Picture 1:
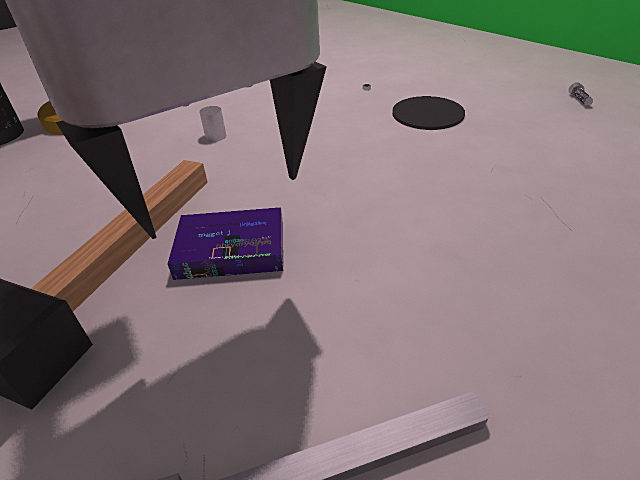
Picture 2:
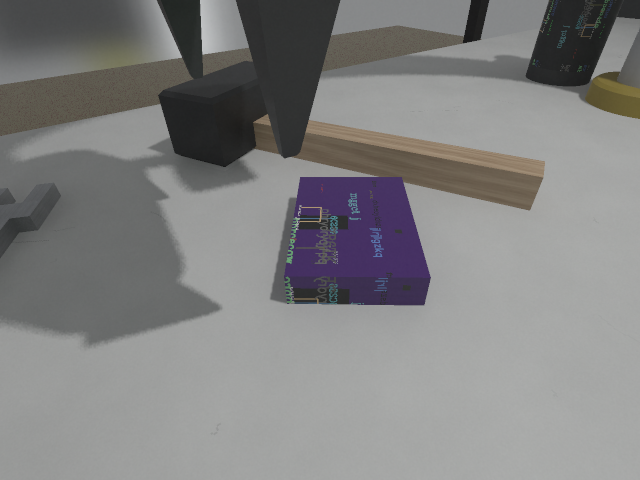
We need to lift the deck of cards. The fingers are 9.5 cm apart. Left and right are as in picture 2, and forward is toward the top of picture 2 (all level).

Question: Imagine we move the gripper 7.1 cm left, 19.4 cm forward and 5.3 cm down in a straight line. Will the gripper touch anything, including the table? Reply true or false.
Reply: true
